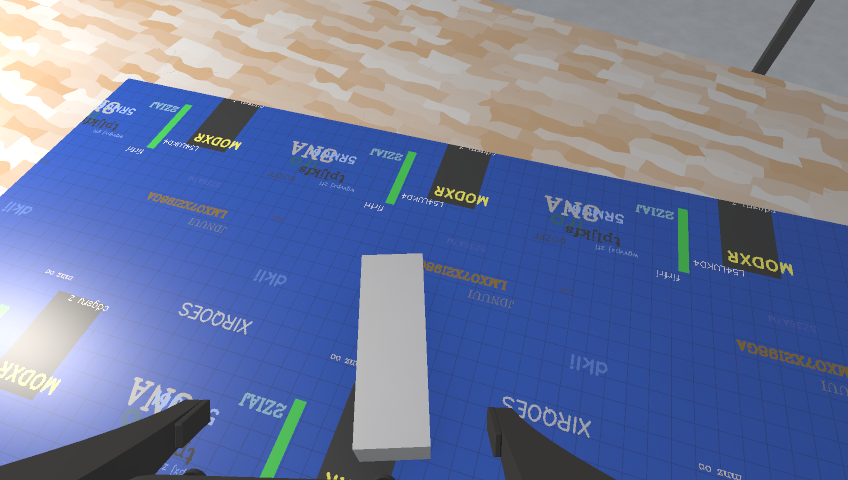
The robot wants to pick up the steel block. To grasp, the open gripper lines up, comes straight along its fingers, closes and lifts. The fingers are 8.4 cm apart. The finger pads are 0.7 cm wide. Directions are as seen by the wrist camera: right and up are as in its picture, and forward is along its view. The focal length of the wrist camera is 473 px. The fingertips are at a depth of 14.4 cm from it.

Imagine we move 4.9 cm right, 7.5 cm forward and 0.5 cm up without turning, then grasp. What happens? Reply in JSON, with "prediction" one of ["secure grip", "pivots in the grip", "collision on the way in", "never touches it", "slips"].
{"prediction": "collision on the way in"}

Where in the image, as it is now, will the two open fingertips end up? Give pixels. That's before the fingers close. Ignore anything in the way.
[390, 341] and [572, 345]

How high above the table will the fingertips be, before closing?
0.6 cm
